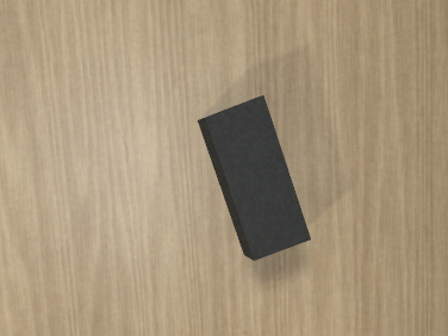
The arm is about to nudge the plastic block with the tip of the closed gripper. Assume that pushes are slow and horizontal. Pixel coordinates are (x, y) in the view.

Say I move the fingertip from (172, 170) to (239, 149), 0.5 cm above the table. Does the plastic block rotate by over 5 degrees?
Yes

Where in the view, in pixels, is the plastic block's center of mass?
(253, 179)

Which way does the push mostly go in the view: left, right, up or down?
right
